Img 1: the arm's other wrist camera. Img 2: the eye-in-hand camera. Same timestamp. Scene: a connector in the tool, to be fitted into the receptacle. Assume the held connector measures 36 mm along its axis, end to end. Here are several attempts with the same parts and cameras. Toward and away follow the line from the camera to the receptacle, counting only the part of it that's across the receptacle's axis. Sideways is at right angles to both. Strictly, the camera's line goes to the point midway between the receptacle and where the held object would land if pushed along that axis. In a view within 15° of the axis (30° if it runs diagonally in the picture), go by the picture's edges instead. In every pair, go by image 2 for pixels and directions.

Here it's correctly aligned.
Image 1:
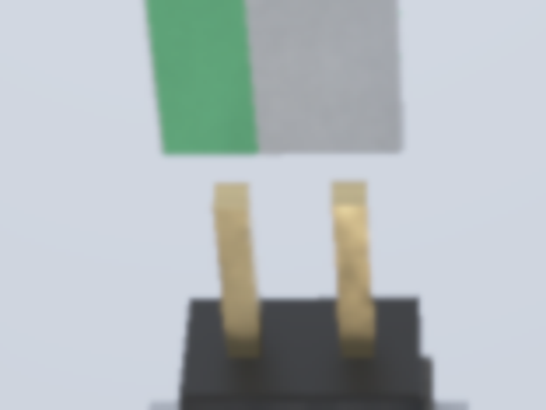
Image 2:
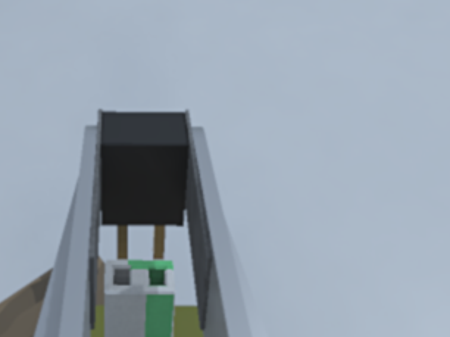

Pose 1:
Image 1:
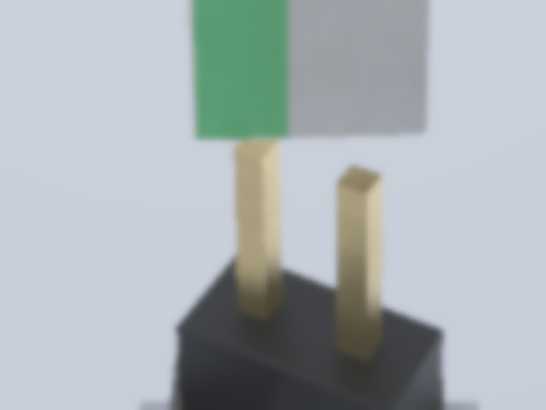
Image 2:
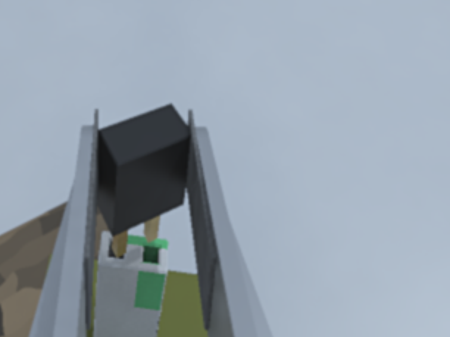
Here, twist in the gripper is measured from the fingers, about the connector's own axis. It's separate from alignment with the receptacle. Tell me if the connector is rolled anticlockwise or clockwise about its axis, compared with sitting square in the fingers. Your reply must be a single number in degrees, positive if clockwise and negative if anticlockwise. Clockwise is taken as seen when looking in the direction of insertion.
-26

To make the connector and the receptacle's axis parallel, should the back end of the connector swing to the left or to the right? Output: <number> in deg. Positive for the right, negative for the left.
0

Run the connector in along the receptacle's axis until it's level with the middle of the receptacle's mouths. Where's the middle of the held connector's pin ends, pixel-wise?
[133, 253]

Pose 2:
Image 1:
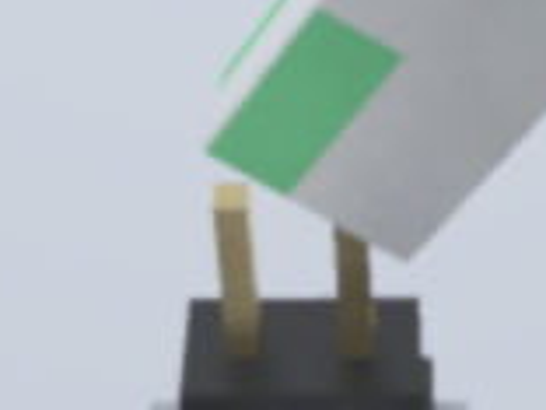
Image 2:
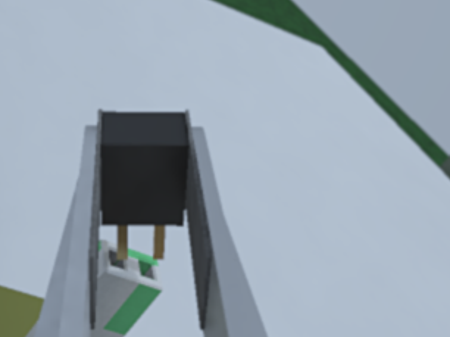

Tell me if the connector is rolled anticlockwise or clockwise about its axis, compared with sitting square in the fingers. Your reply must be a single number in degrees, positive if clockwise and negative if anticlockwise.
0

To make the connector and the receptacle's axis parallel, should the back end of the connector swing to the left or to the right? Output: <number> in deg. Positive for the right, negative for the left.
23

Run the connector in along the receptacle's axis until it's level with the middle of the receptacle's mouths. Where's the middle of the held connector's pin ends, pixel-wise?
[132, 263]

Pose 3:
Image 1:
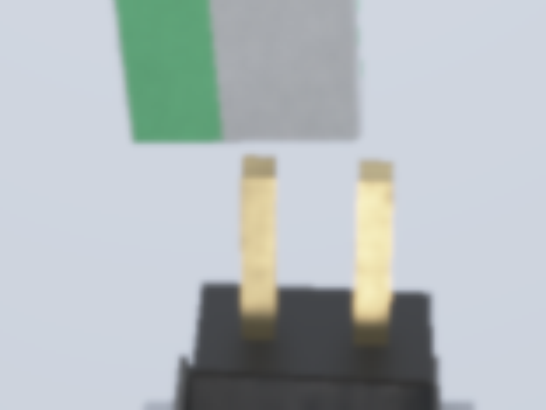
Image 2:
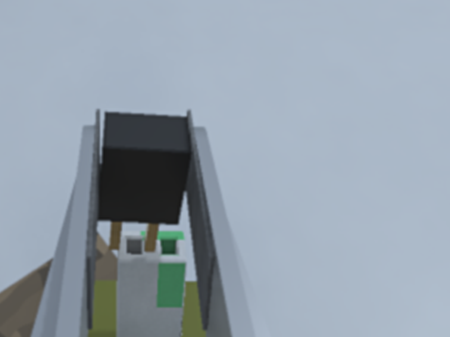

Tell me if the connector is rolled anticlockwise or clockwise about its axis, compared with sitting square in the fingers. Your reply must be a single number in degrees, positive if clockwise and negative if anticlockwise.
0

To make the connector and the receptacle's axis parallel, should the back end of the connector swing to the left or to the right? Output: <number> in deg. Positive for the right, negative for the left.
-4

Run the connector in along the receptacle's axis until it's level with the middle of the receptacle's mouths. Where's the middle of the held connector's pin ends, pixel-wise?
[131, 255]
